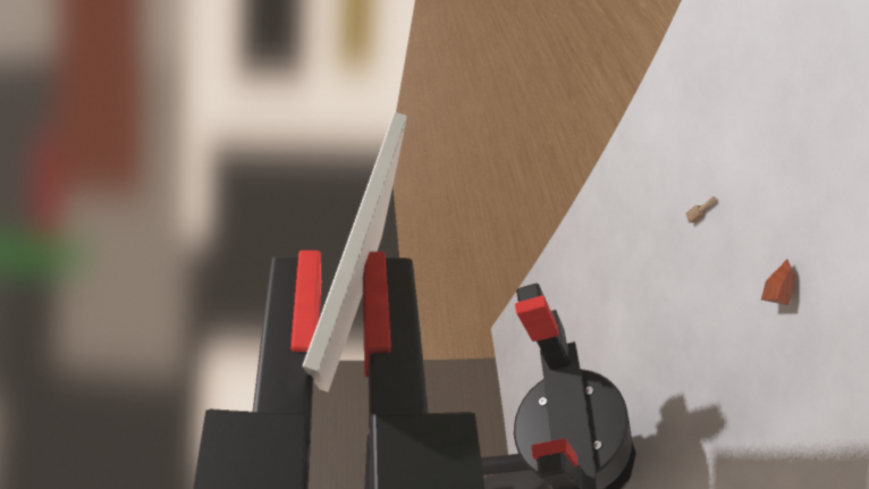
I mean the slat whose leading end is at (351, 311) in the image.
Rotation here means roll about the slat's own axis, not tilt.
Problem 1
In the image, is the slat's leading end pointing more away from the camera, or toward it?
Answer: away
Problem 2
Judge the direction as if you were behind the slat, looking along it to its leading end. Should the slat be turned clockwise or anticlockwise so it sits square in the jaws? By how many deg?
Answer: 18° anticlockwise
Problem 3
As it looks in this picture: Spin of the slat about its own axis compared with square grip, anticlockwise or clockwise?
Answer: clockwise
